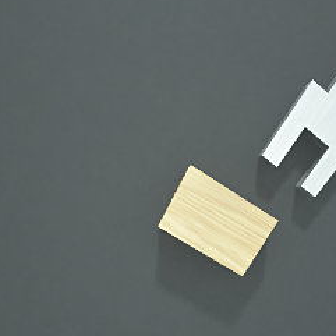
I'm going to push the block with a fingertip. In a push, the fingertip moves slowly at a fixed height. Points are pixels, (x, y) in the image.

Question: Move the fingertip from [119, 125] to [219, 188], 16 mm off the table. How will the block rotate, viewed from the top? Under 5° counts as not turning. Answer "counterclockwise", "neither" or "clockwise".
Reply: clockwise
